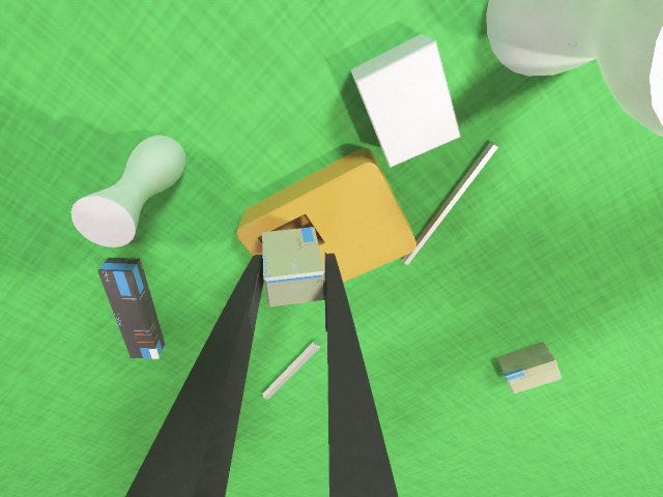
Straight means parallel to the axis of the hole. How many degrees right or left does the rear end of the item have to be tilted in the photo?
7.9° left.

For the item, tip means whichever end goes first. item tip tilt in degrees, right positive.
-7.9

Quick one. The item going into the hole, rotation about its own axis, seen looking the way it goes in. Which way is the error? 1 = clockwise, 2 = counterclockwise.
1

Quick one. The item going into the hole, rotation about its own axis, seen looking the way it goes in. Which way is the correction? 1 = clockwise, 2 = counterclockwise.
2

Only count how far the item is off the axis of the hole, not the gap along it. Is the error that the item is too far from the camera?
No

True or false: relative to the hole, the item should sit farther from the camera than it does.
True

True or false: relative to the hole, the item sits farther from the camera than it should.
False

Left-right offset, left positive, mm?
0.8 mm

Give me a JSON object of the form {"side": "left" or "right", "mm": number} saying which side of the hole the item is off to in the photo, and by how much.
{"side": "left", "mm": 0.8}

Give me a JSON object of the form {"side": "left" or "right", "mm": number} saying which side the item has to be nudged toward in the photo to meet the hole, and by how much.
{"side": "right", "mm": 0.8}
